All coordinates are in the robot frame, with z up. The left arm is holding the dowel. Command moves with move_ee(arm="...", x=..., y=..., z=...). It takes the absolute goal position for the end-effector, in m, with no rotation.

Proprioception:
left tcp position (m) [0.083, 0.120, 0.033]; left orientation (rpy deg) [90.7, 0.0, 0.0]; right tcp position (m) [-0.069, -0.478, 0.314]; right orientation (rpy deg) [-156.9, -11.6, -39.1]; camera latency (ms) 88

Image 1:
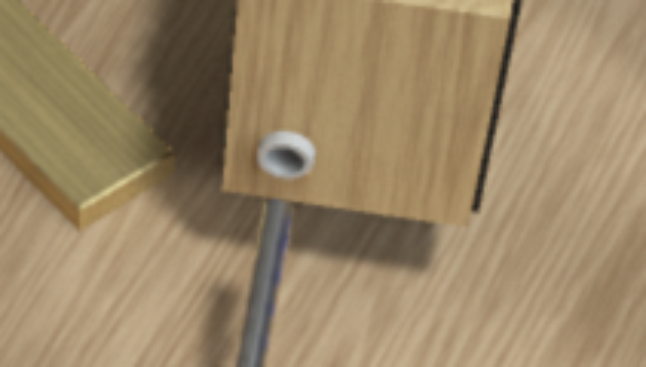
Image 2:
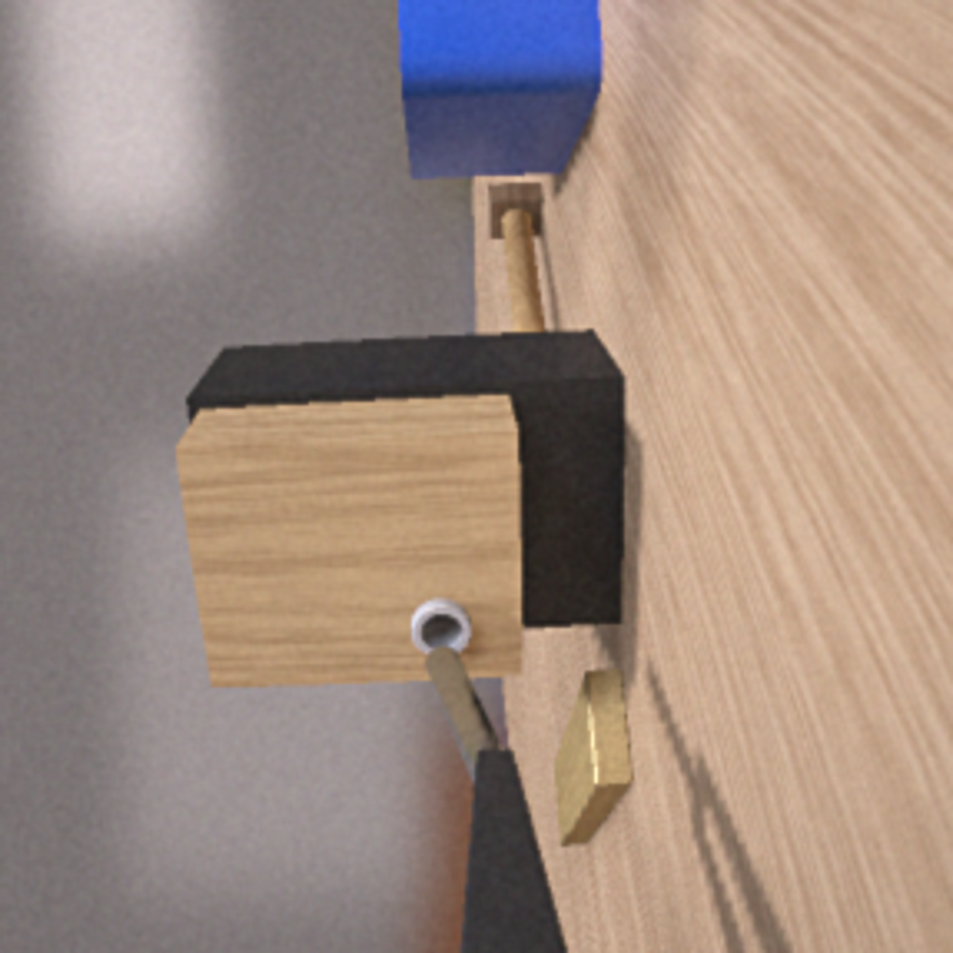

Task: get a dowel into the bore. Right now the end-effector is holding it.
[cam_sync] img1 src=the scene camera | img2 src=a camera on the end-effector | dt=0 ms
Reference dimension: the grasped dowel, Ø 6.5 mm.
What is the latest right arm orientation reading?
[-156.9, -11.6, -39.1]

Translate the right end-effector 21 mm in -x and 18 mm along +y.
move_ee(arm="right", x=-0.090, y=-0.460, z=0.314)
